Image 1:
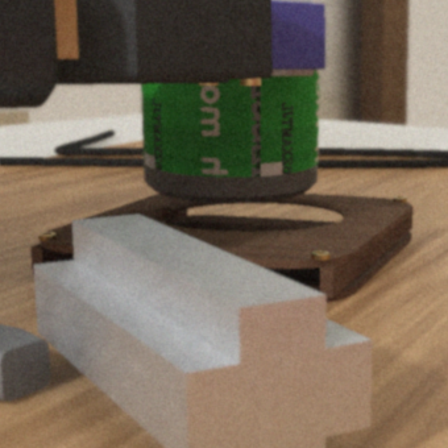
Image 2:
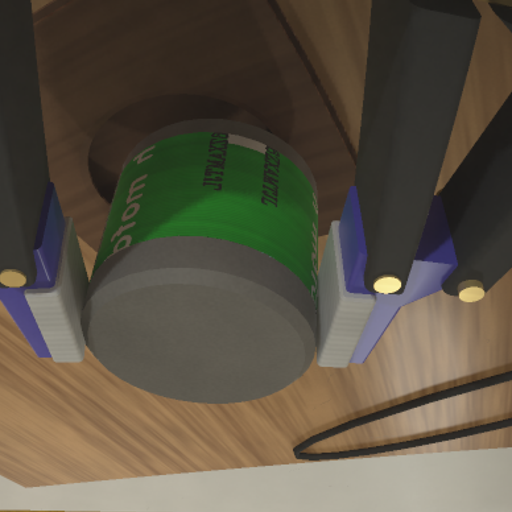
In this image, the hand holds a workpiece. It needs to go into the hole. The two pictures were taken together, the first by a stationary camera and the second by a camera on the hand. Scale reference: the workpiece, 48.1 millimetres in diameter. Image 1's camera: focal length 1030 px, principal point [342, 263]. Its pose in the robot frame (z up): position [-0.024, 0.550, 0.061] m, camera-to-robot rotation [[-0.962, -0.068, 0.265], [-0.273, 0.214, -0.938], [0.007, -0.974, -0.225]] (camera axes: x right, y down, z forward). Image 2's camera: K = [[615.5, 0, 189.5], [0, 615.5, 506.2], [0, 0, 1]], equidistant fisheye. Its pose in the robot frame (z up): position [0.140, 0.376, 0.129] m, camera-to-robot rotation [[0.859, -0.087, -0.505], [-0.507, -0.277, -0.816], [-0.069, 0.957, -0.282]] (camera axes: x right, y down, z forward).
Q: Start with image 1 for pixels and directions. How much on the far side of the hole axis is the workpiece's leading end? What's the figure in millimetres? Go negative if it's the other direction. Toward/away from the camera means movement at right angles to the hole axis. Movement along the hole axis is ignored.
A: 6.1

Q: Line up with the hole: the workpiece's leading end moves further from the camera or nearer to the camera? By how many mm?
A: 6.1 mm nearer

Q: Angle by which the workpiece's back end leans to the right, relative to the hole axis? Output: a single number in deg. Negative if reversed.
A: 1

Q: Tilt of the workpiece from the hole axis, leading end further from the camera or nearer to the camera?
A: further
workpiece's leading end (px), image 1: [231, 185]
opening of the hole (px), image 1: [253, 212]
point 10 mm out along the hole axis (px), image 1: [252, 176]
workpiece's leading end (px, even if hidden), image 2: [218, 191]
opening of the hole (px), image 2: [186, 174]
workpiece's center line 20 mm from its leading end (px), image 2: [210, 249]
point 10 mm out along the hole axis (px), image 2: [183, 200]
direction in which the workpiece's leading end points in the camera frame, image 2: [0.12, -0.94, 0.31]
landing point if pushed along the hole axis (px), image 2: [219, 173]
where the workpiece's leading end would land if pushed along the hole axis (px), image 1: [232, 208]
